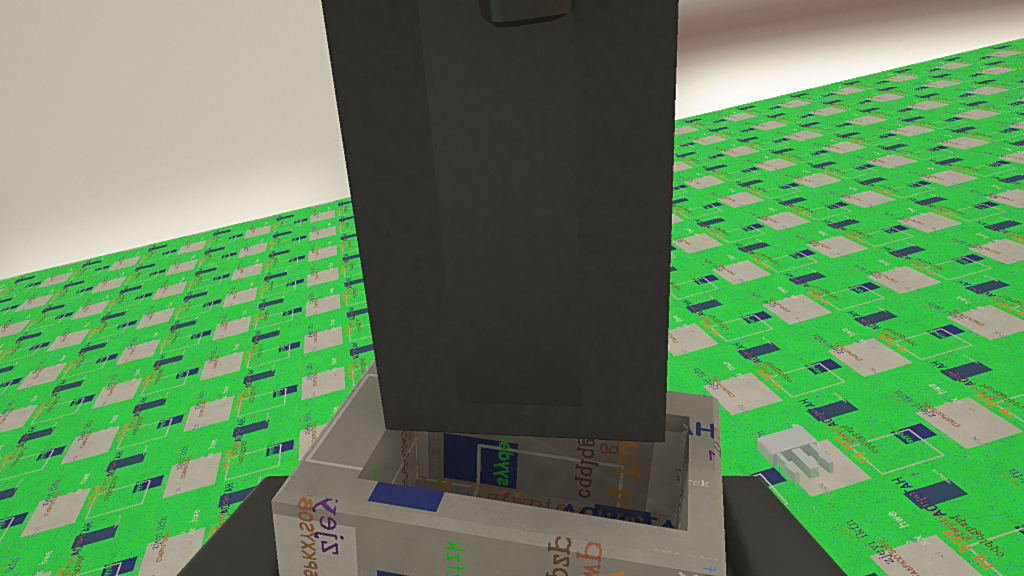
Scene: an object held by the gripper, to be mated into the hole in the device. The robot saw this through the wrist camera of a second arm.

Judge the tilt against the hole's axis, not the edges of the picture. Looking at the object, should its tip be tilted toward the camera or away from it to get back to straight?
toward
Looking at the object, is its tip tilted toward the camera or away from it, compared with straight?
away
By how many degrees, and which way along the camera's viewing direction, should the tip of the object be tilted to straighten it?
2° toward the camera
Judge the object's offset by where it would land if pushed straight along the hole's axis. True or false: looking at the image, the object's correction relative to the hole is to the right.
True
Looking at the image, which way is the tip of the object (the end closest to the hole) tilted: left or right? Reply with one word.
right
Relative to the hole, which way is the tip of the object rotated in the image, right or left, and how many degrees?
Right, 5 degrees
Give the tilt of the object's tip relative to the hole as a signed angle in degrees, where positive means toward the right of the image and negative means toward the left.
+5°
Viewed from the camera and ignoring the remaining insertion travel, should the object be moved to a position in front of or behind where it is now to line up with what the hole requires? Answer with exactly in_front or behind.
in_front
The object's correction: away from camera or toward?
Toward the camera.
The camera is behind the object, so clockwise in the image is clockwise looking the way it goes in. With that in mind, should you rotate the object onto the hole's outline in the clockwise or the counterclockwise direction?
Rotate it in the clockwise direction.
